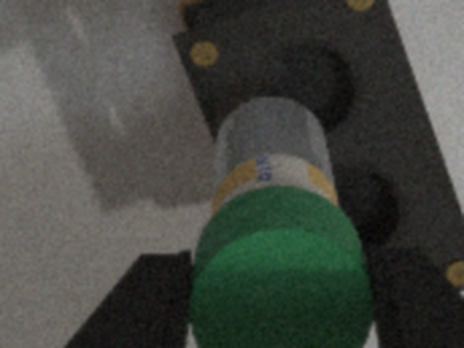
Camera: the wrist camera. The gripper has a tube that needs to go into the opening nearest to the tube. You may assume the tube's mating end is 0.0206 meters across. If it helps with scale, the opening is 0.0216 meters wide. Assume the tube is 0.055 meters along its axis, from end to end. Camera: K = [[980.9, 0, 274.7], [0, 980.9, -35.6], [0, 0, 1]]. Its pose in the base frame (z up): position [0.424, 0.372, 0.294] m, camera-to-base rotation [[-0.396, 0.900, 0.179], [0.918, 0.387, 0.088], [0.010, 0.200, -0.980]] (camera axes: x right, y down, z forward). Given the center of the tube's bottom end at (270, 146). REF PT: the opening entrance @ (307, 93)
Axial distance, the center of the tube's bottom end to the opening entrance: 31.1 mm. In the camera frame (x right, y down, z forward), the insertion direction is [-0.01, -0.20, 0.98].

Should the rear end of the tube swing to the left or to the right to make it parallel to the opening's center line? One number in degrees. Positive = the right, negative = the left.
-1.1

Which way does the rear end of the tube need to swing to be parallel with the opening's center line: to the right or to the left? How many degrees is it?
1.1 deg left

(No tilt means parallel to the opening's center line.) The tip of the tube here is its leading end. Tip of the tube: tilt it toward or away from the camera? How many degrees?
Away, 1.6°

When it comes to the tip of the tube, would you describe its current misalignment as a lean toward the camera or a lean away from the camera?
Toward

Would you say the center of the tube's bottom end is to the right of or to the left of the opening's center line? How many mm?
8.1 mm left

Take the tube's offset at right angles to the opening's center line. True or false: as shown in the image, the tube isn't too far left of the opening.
False

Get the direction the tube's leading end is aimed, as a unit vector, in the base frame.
[-0.02, -0.03, -1.00]

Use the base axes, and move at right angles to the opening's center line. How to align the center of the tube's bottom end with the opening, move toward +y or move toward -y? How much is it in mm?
7.6 mm +y

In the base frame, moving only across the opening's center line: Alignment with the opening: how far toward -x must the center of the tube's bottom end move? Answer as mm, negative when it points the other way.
3.0

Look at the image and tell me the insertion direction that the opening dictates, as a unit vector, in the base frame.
[0.00, 0.00, -1.00]

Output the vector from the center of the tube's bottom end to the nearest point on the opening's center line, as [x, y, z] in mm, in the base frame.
[-3.0, 7.6, 0.0]
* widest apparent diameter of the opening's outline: 98 px
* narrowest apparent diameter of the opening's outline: 93 px
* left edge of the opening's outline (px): (258, 96)
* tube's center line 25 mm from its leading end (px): (274, 208)
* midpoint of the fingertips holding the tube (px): (279, 267)
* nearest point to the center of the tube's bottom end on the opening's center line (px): (314, 147)
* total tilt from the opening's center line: 1.9 deg
